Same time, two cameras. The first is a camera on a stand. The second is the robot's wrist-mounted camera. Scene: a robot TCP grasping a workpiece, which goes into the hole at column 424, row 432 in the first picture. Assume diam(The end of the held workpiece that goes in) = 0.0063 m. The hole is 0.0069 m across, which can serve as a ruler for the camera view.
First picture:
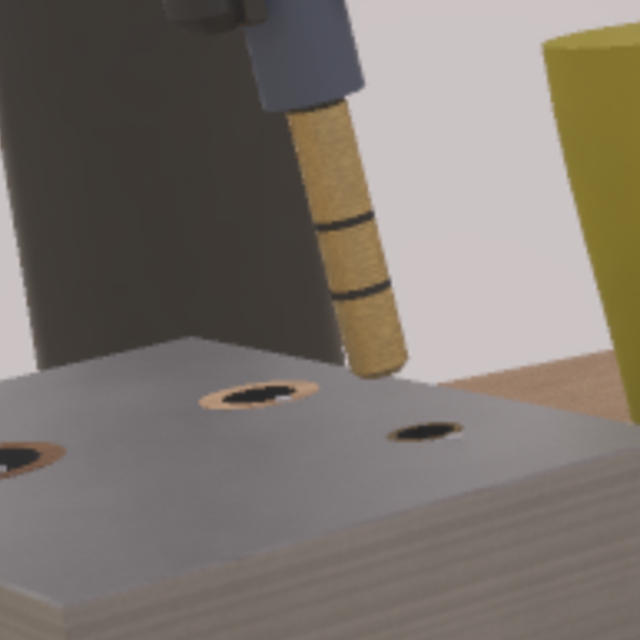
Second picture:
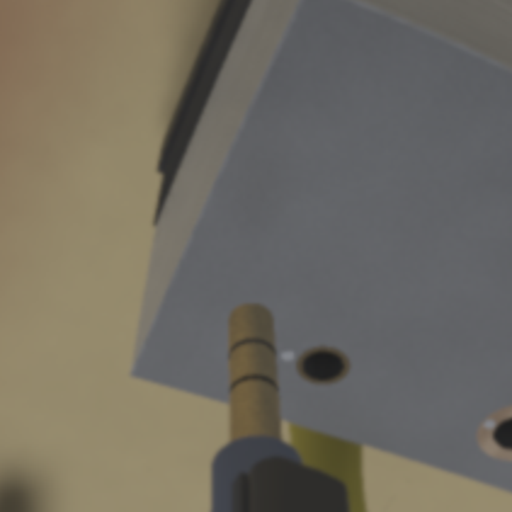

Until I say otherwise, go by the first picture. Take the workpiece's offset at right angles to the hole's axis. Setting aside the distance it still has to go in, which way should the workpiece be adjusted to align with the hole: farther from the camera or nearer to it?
Farther
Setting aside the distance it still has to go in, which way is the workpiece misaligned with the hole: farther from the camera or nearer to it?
Nearer
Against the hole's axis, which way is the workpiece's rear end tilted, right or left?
left
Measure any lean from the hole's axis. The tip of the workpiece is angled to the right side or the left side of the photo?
It is angled to the right side.
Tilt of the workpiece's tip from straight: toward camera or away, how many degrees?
Away, 2°
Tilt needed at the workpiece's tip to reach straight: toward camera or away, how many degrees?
Toward, 2°
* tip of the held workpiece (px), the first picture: [381, 373]
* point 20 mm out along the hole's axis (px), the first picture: [403, 260]
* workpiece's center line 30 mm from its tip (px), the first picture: [314, 97]
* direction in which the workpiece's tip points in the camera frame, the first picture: [0.22, 0.94, 0.25]
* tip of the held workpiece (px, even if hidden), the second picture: [250, 317]
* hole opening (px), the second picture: [323, 365]
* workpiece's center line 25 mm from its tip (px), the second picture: [255, 439]
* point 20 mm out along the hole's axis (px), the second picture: [324, 458]
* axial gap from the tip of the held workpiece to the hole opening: 12.2 mm
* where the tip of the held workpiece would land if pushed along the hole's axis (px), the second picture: [253, 263]
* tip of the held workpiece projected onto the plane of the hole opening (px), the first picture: [396, 484]
